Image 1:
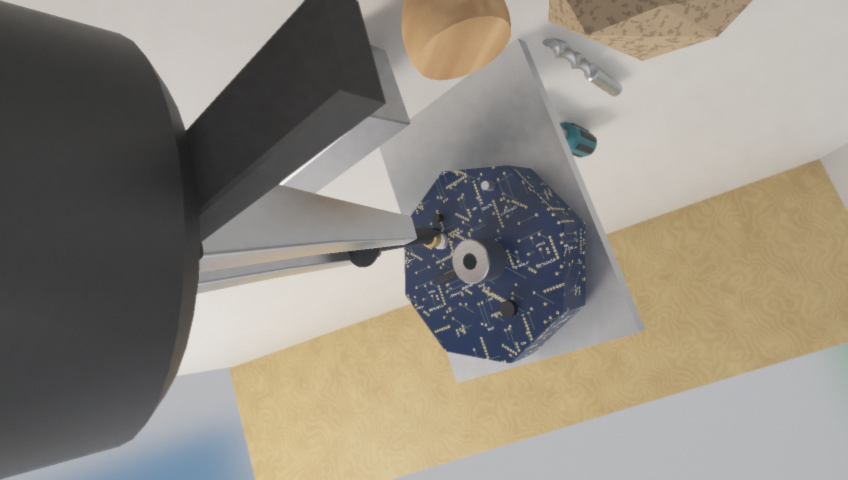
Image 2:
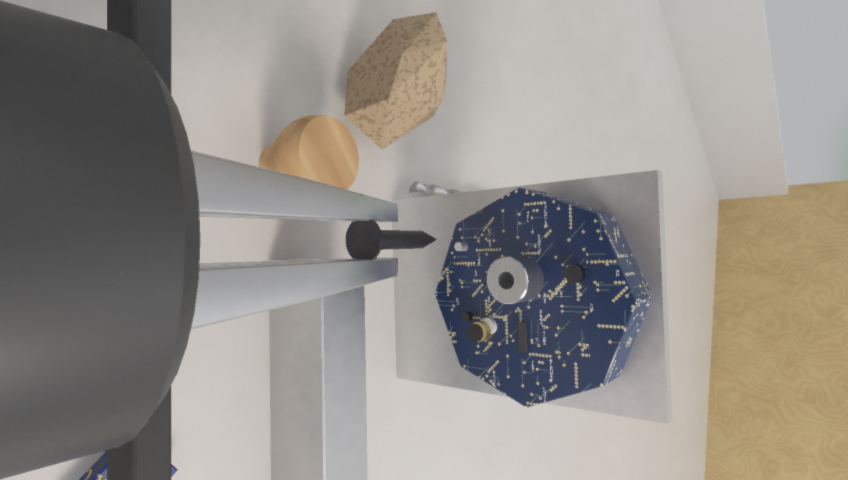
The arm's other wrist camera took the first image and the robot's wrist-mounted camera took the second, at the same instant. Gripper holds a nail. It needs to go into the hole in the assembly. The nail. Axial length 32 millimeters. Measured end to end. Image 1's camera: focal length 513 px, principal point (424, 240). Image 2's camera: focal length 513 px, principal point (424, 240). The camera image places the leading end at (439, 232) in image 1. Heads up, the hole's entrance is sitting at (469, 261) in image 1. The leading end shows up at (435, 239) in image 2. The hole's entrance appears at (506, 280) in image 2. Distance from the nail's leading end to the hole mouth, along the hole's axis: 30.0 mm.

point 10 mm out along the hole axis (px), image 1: (452, 263)
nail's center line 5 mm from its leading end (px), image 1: (429, 234)
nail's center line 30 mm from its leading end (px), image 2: (368, 239)
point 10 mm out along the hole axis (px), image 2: (490, 282)
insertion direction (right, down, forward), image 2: [0.62, 0.00, 0.79]
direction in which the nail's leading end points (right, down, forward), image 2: [0.56, 0.00, 0.83]
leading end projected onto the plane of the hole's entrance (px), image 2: (488, 239)
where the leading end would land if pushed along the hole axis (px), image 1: (494, 229)
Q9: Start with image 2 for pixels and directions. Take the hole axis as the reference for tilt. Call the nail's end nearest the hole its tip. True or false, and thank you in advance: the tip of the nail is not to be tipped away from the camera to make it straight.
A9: True
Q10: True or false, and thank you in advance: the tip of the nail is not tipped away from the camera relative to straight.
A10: False
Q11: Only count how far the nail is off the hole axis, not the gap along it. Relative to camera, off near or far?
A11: Far
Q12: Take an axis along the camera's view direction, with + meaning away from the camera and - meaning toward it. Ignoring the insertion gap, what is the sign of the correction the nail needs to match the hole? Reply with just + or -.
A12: -
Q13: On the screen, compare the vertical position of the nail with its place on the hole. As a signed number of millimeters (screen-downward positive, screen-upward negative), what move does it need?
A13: +14 mm
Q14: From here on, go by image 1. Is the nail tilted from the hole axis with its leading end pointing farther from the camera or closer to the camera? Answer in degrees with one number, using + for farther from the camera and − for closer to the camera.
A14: 1
